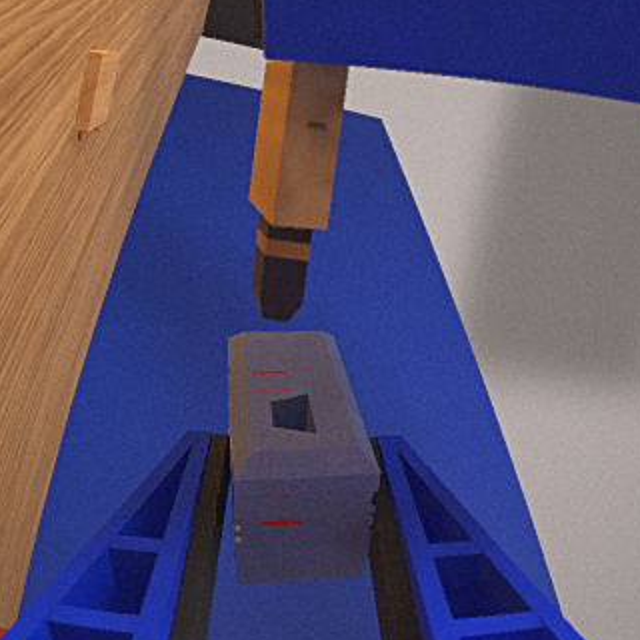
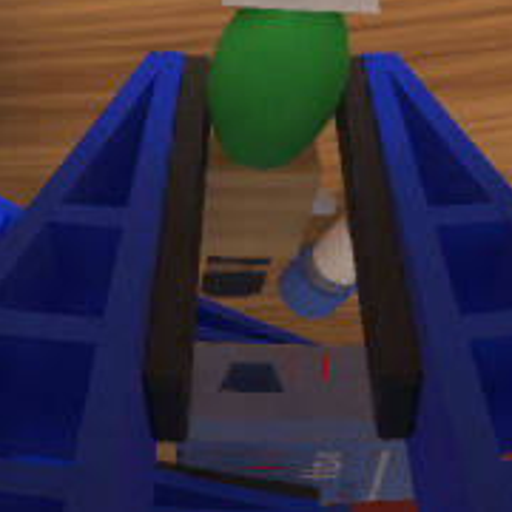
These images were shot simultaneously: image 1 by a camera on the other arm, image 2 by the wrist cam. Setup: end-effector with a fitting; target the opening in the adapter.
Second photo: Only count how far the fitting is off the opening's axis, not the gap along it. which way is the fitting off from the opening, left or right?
left
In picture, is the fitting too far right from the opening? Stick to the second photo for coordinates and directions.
No
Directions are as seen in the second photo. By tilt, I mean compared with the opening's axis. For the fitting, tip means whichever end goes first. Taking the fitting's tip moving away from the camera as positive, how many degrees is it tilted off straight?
6°
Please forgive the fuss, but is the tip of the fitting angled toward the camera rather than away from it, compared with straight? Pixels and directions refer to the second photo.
No
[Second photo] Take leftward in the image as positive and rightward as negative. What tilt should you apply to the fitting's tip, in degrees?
-7°
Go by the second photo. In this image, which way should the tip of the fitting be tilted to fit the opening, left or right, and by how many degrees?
Right, 7 degrees
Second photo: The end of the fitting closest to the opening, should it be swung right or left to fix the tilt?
It should be swung right.
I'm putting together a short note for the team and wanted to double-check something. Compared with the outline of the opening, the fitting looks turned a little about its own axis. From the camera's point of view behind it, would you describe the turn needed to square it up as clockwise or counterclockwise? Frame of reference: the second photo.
Clockwise
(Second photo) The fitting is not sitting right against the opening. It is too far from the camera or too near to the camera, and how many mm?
Too far from the camera, by 2 mm.
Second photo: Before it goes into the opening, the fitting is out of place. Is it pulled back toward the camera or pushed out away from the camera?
Pushed out
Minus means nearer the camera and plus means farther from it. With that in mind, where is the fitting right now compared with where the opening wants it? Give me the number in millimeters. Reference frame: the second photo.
+2 mm
